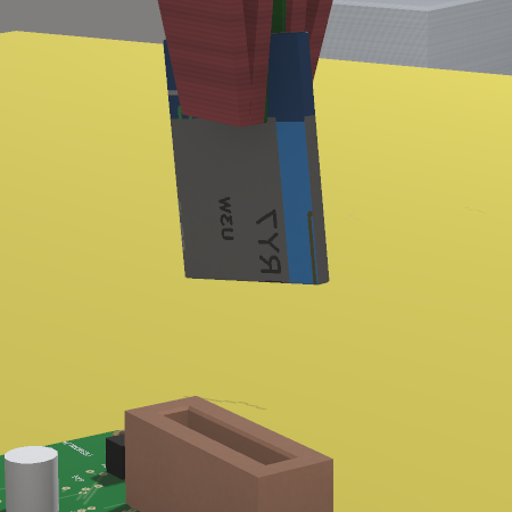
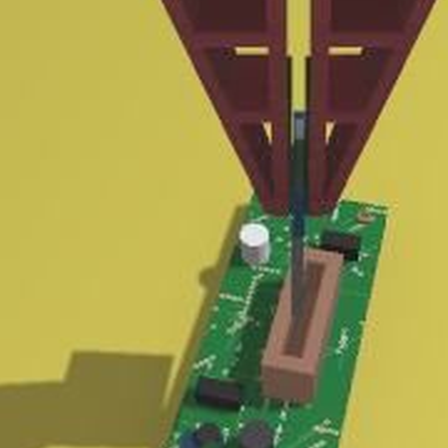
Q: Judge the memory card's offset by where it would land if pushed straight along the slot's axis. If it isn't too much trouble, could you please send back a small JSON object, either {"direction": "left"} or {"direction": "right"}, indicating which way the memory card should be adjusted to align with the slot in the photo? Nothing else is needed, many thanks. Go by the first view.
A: {"direction": "left"}

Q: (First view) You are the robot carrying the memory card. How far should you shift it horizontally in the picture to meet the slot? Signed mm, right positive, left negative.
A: -4.0 mm

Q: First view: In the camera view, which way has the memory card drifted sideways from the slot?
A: To the right

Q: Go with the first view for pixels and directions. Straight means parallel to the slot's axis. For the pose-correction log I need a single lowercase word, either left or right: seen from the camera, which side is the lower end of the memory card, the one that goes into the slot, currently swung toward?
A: right

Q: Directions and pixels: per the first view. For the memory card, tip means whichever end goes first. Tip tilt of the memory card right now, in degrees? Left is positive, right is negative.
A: -5.0°

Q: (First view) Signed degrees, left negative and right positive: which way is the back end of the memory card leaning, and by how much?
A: -5.0°

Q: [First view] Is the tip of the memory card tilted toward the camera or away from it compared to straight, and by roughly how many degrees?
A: Toward the camera, 5.9°

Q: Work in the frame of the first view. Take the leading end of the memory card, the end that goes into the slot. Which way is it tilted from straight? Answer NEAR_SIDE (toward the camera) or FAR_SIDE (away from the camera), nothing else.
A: NEAR_SIDE

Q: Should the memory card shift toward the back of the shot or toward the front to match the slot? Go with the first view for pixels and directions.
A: Toward the back

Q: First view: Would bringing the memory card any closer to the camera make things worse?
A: Yes

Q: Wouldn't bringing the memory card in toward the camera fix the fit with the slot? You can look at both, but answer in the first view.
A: No
